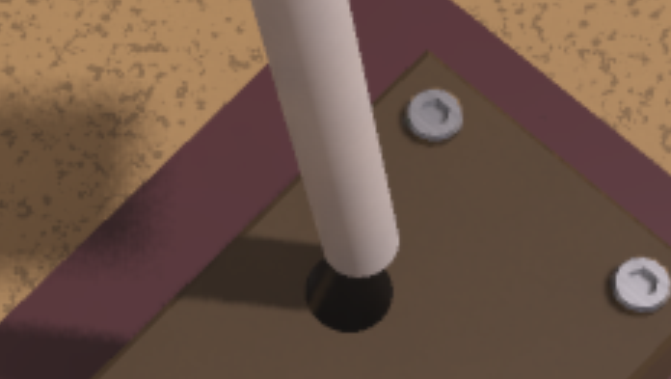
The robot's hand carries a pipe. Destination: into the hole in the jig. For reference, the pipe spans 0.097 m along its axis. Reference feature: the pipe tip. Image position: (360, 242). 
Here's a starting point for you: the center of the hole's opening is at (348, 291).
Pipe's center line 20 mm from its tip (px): (332, 130)
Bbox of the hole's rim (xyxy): [304, 251, 392, 332]
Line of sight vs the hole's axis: 22°
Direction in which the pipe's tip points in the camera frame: [0.24, 0.33, 0.91]
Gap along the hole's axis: 8.3 mm
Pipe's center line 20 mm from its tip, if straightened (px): (379, 140)
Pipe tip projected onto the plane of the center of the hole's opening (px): (353, 279)
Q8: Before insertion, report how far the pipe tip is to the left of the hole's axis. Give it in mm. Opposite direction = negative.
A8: -0.3
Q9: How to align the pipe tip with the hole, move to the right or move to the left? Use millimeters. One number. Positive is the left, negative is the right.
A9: 0.3
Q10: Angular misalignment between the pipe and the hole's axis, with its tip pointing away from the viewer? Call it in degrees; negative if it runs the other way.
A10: -1
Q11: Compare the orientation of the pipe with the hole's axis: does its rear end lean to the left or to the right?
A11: Left
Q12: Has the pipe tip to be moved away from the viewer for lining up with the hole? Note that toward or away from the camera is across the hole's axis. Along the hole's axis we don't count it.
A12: No
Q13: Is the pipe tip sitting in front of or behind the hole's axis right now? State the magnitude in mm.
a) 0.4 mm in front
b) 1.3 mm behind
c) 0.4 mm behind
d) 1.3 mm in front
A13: b
